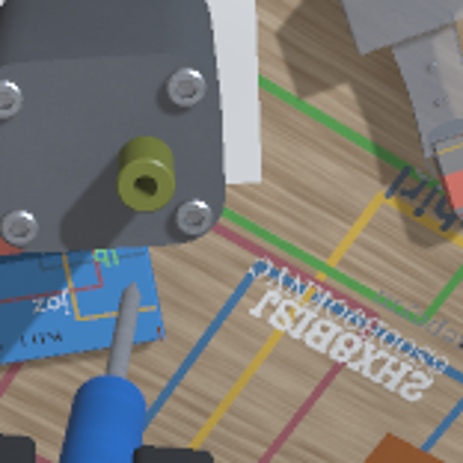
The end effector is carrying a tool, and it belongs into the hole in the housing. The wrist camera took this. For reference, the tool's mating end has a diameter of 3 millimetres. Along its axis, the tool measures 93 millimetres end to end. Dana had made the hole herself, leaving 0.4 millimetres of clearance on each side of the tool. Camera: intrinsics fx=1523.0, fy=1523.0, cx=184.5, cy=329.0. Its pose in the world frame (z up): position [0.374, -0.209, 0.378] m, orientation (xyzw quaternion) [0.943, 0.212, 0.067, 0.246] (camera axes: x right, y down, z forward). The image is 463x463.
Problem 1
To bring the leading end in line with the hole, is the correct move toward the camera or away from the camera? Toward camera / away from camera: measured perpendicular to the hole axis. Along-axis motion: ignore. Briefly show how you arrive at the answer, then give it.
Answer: Leading end at (133, 282), hole at (145, 186)
Gap along the axis ≈ 14.7 mm
Pushed straight in, it lands at (134, 240)
Its miss has a component of 53.2 px away from the camera
Scale that way ≈ 5.71 px/mm
Offset = 53.2 / 5.71 = 9.3 mm
So: toward

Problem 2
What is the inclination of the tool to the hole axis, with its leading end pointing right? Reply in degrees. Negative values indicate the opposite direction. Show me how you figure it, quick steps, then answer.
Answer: Leading end at (133, 282)
30 mm back along its center line: (114, 383)
If it were straight, that would be at (132, 386)
The difference has a component of 18.0 px left
At about 7.42 px/mm, that's 18.0 / 7.42 = 2.4 mm
Its back end leans asin(2.4 / 30) = 5° that way, so its leading end points right
So: 5

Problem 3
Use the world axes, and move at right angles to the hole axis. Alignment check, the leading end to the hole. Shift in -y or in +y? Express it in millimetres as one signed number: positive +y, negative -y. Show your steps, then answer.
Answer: Move right ≈ 1.7 mm, along [0.91, 0.41, 0.00]
Move away from the camera ≈ -9.3 mm, along [0.41, -0.91, 0.00]
y: 1.7 × 0.41 + -9.3 × -0.91 = 9.2 mm
So: 9.2

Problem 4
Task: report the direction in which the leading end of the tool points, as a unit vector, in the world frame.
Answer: [0.08, 0.02, -1.00]

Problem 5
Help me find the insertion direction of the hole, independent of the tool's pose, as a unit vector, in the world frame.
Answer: [0.00, 0.00, -1.00]

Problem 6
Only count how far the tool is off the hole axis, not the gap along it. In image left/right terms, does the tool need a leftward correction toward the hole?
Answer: No
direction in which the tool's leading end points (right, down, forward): [0.06, -0.48, 0.88]
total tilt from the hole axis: 5°
